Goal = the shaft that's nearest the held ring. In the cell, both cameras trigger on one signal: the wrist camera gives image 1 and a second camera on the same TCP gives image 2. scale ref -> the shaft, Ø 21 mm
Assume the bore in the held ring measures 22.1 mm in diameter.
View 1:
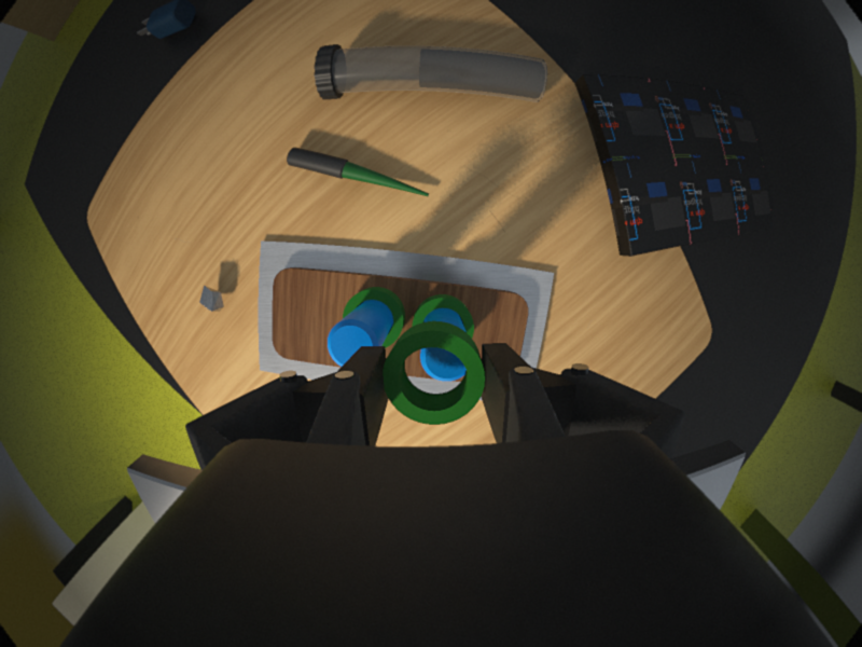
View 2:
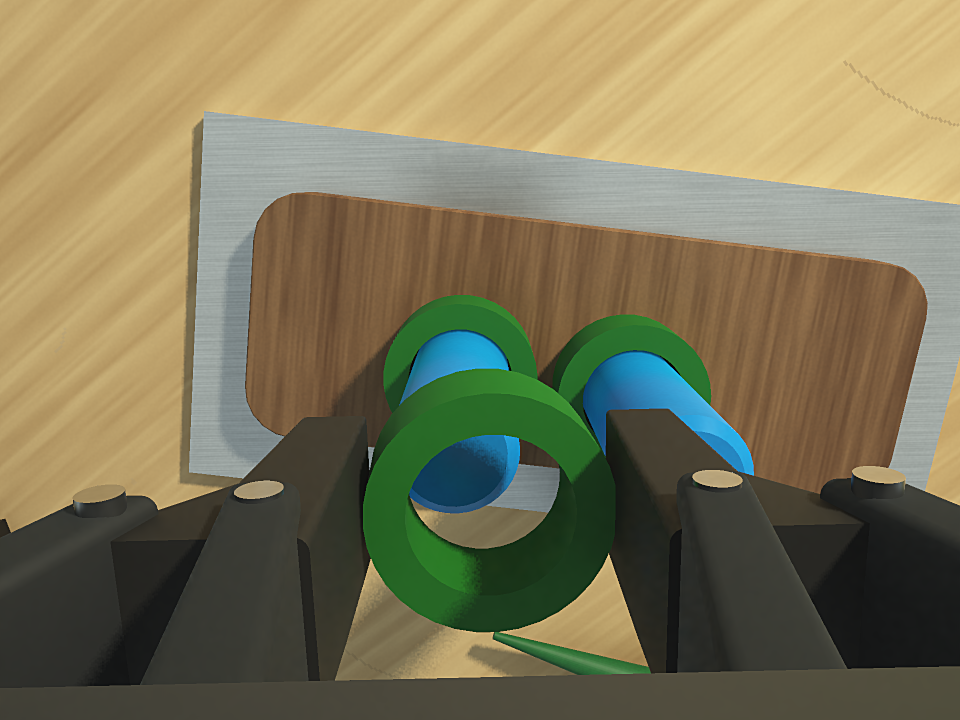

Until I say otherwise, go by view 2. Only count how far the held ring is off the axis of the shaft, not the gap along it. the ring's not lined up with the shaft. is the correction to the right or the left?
to the left
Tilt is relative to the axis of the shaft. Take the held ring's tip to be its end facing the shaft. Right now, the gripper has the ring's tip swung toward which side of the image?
Left
